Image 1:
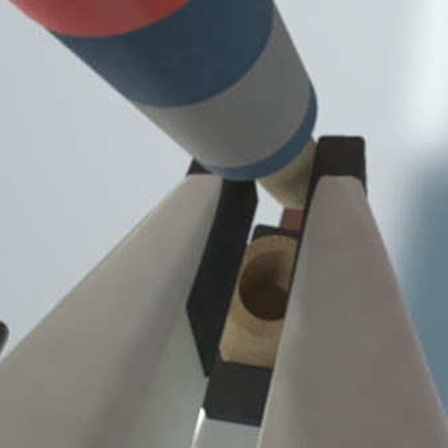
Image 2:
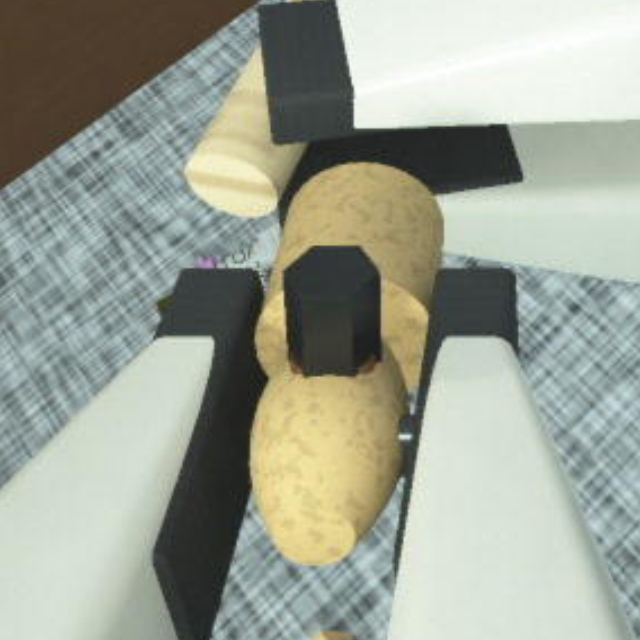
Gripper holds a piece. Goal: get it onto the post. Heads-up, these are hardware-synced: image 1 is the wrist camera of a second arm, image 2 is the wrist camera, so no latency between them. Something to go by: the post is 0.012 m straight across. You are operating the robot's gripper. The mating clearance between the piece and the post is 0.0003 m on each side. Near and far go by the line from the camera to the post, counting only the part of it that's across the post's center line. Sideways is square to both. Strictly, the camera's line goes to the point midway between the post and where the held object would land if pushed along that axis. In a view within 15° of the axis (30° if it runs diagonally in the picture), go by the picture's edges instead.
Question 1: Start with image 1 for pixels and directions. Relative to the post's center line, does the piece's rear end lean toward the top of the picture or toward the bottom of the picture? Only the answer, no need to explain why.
Down

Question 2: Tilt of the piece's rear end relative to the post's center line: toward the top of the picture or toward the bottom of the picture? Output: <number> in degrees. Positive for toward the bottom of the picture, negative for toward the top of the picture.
13

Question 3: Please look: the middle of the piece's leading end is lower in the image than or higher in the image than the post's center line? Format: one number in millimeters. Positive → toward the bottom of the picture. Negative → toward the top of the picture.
19

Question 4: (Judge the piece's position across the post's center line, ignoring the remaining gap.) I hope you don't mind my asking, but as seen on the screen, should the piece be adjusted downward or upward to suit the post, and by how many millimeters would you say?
Upward, 19 mm
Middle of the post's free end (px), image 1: (299,177)
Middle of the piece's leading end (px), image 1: (273,284)
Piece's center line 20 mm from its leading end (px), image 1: (261,320)
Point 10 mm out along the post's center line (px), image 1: (308,190)
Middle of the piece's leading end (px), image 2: (366,226)
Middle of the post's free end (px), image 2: (231,186)
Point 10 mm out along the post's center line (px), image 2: (195,251)
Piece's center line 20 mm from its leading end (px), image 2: (346,344)
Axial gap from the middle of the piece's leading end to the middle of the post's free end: 3 mm
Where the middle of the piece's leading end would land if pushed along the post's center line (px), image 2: (375,203)
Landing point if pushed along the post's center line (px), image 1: (269,282)

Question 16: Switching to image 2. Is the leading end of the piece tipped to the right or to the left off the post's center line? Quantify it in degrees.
7° left

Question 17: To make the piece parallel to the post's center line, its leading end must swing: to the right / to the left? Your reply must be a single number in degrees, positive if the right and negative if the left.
7
